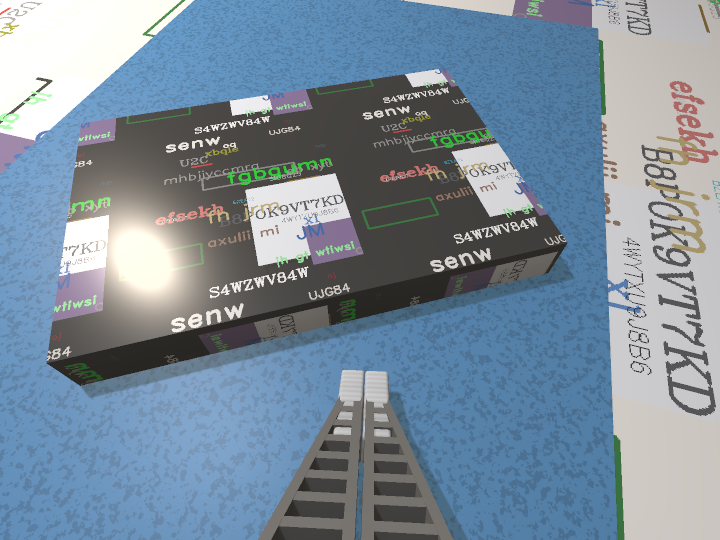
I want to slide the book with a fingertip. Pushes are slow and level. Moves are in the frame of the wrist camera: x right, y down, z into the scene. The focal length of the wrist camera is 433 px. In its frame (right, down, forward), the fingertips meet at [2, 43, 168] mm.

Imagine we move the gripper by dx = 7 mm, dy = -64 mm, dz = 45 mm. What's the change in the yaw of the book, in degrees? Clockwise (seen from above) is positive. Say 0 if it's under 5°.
-16
